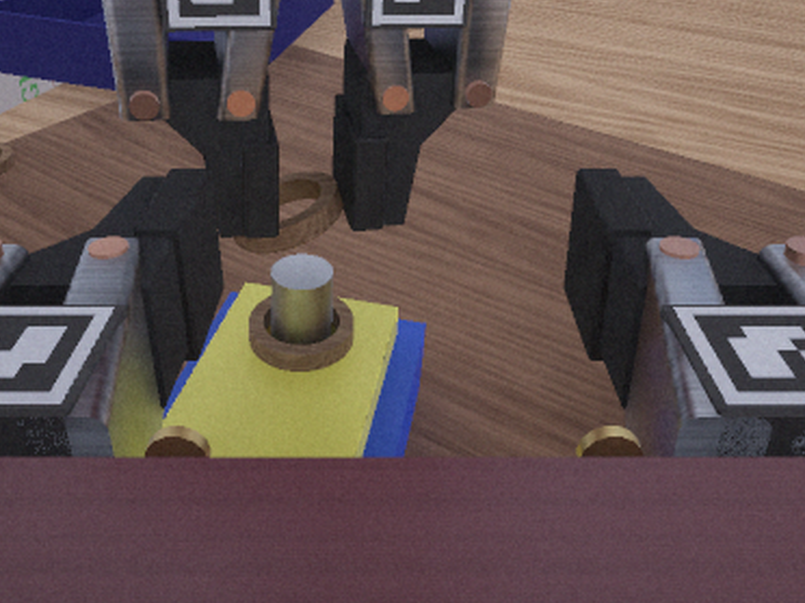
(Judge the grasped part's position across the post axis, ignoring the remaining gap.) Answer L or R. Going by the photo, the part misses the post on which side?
L

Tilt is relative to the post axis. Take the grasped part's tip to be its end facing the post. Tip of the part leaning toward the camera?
Yes

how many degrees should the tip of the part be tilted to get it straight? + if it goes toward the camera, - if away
-3°

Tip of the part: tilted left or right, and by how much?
Right by 19°
